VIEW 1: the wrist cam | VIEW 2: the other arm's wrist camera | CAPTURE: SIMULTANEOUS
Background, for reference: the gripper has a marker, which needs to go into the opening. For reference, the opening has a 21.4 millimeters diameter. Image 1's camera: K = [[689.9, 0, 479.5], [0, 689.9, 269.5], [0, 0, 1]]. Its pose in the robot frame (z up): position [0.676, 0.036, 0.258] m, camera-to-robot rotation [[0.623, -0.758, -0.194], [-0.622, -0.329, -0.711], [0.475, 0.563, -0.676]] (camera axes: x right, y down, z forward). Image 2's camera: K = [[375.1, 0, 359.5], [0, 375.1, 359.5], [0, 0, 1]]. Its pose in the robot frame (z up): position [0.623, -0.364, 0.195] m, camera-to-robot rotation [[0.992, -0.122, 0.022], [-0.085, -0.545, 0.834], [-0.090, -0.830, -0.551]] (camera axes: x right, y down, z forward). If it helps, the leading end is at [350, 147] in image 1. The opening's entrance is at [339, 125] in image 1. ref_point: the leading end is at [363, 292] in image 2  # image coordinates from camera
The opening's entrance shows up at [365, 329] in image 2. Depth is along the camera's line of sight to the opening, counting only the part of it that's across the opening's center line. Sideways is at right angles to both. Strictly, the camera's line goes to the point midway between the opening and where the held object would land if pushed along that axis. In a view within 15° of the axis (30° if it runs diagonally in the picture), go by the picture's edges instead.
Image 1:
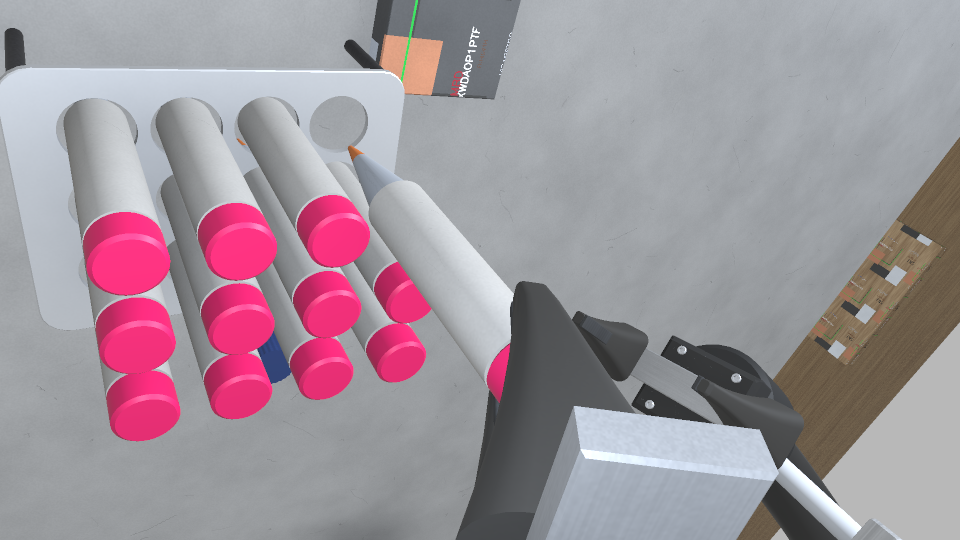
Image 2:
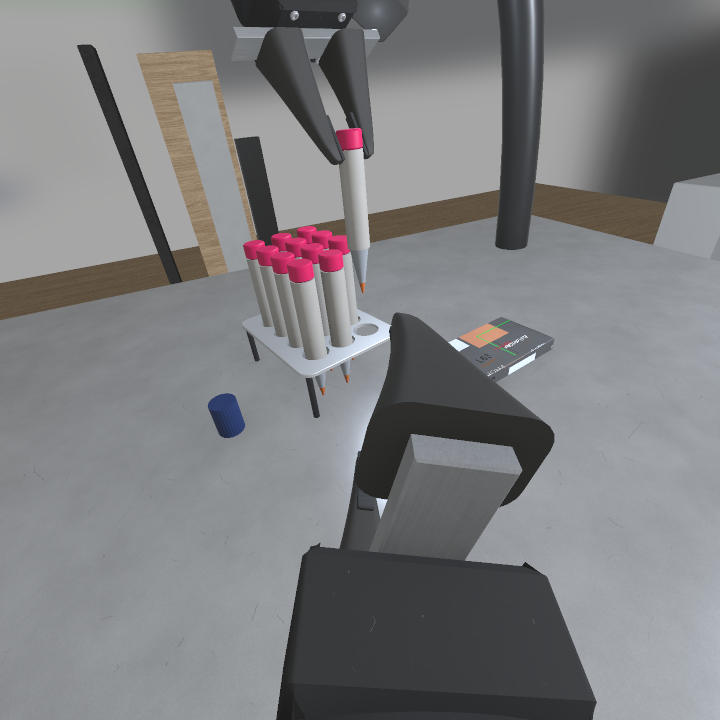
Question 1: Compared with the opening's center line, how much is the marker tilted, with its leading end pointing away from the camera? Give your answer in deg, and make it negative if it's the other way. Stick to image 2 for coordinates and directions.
0
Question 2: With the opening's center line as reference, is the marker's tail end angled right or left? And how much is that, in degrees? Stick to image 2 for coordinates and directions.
0°
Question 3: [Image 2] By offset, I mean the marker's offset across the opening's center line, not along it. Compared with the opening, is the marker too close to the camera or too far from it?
Too far
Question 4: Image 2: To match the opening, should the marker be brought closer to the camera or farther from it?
Closer
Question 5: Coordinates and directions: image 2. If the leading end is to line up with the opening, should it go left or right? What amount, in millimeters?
Left, 0.4 mm
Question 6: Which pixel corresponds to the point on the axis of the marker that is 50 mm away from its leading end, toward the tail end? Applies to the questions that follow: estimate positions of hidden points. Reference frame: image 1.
[416, 231]
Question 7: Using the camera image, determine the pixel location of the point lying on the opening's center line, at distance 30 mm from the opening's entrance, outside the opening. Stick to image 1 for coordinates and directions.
[370, 164]
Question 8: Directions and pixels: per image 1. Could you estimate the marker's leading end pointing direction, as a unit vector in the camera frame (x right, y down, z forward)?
[-0.48, -0.56, 0.68]
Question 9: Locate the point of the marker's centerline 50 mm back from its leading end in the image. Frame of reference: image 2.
[357, 230]
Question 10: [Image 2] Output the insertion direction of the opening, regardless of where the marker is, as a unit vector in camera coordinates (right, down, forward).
[0.09, 0.83, 0.55]
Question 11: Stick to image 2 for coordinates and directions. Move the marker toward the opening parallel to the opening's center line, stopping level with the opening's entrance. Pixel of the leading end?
[365, 324]
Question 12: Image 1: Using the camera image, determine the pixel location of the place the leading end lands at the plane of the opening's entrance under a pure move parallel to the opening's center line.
[320, 110]
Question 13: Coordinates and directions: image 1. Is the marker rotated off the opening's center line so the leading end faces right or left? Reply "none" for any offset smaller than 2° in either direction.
none
